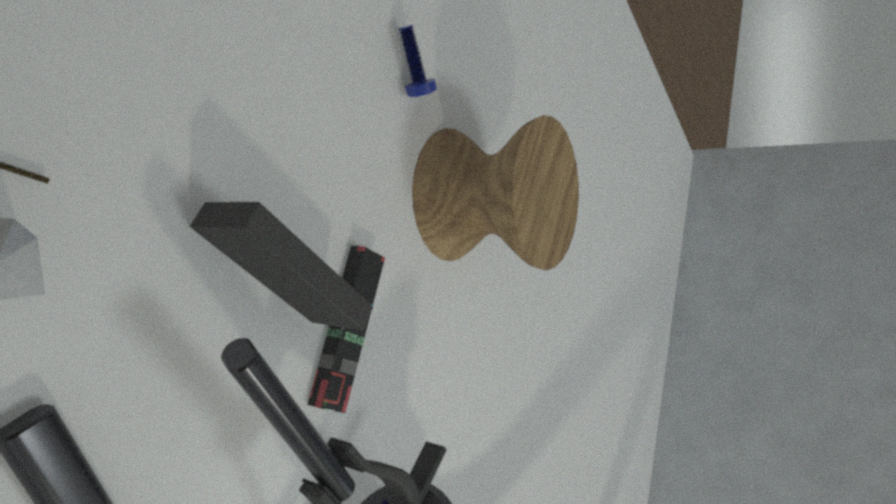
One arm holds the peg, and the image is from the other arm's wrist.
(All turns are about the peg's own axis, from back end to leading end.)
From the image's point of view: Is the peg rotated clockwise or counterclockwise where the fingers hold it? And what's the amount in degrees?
26° clockwise
